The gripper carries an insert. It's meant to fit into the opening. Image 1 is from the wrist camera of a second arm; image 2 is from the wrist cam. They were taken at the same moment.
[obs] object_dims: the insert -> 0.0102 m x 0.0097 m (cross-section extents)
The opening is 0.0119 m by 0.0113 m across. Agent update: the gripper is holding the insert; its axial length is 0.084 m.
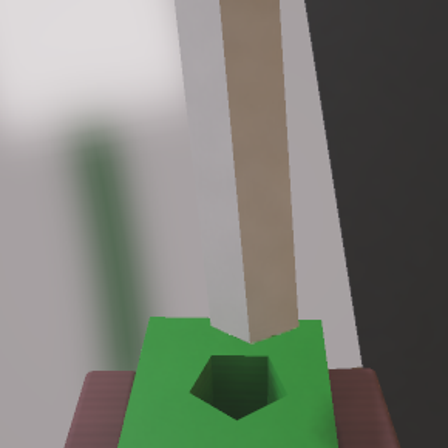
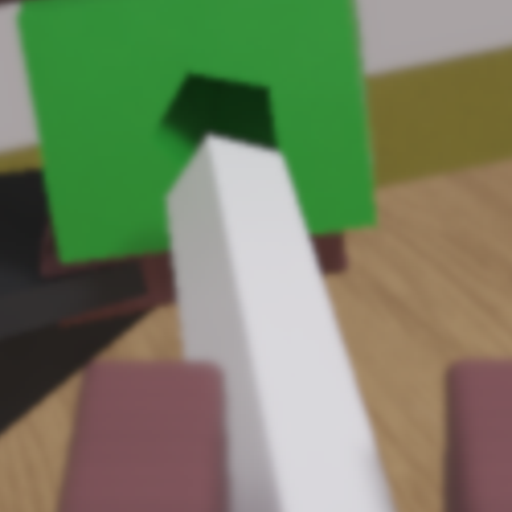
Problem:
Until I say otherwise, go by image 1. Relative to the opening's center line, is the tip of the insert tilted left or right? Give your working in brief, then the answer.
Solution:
Tip at (256, 323)
30 mm back along its center line: (234, 65)
If it were straight, that would be at (258, 72)
The difference has a component of 23.6 px left
At about 10.11 px/mm, that's 23.6 / 10.11 = 2.3 mm
Its tail end leans asin(2.3 / 30) = 4° that way, so its tip points right
So: Right

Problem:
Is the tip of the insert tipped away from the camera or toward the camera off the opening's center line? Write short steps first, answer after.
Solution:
If it were straight, the insert would be seen about 53° from end-on
It's seen about 60° from end-on
Its tail end leans 60 - 53 = 7° away from the camera, so its tip points toward the camera
So: Toward

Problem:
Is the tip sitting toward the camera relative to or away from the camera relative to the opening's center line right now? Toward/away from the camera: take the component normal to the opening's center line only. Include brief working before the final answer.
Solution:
Image 1: tip at (256, 323), opening at (238, 382)
Image 2: tip at (229, 191), opening at (218, 130)
Let g be the gap along the axis, d the offset away from image 1's camera, and s the offset to the right in image 1
s ≈ 2.1 mm
In image 1 it looks 6.8 mm out along the axis: 0.74 g + 0.67 d - 0.01 s = 6.8
In image 2 it looks 1.5 mm across the axis (right is positive): 0.96 d + 0.27 s = 1.5
Solving: g = 8.3 mm, d = 1.0 mm
So: Away

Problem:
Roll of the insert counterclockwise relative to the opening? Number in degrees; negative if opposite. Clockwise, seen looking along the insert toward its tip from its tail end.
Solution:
-6

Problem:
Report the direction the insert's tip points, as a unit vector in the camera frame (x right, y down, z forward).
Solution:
[0.10, 0.93, 0.35]

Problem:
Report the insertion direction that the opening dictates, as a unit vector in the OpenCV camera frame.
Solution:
[0.02, 0.88, 0.47]

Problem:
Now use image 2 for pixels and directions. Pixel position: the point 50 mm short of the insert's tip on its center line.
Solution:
(295, 491)

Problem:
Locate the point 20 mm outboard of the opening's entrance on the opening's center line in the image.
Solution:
(206, 233)

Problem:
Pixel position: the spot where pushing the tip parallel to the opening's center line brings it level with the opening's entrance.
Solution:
(233, 151)

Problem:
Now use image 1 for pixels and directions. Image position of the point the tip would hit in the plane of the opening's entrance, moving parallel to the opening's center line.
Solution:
(256, 377)
